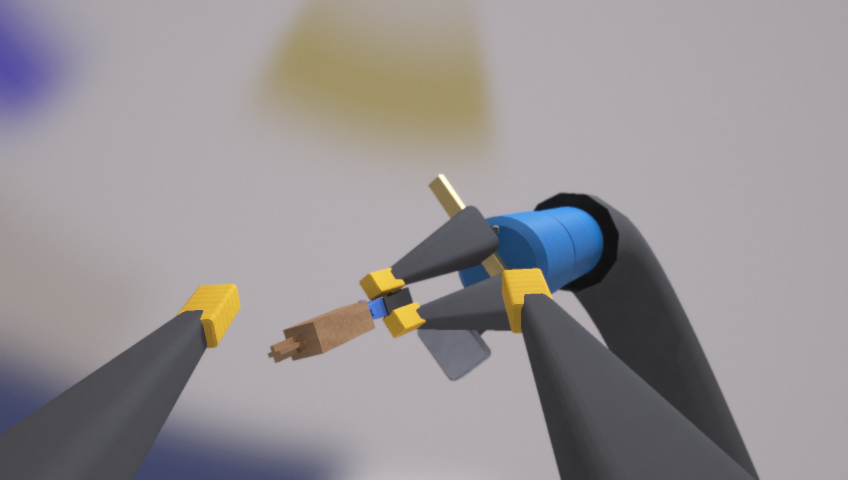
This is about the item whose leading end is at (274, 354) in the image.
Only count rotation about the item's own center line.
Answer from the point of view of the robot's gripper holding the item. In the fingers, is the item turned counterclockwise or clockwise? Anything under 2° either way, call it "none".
Counterclockwise
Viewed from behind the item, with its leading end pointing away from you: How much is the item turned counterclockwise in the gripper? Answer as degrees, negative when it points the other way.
19.9
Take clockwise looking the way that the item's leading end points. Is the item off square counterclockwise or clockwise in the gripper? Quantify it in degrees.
Counterclockwise, 19.9°
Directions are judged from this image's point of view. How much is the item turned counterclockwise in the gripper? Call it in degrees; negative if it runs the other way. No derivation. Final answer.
-19.9
